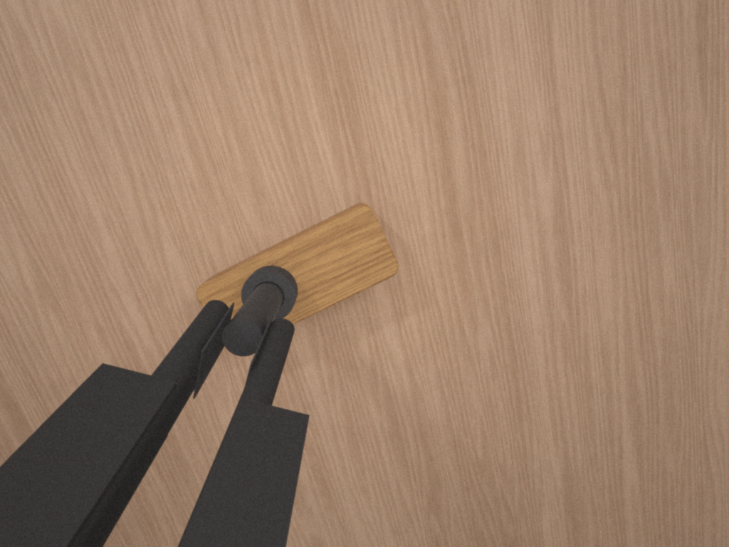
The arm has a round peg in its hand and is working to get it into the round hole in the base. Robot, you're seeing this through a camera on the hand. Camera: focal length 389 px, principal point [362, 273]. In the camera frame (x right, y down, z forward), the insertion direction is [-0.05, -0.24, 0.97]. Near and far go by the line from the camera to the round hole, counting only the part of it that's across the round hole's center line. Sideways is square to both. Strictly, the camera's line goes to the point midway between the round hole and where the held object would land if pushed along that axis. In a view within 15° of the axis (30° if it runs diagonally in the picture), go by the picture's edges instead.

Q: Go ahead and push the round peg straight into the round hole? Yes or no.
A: Yes. It's lined up and straight, so slide it straight in.
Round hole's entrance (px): [268, 296]
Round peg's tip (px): [267, 297]
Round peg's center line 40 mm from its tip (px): [248, 328]
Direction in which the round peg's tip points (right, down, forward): [-0.05, -0.24, 0.97]
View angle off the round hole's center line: 20°
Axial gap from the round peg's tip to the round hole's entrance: 1.4 mm
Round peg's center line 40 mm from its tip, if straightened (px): [248, 328]
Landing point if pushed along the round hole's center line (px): [268, 296]
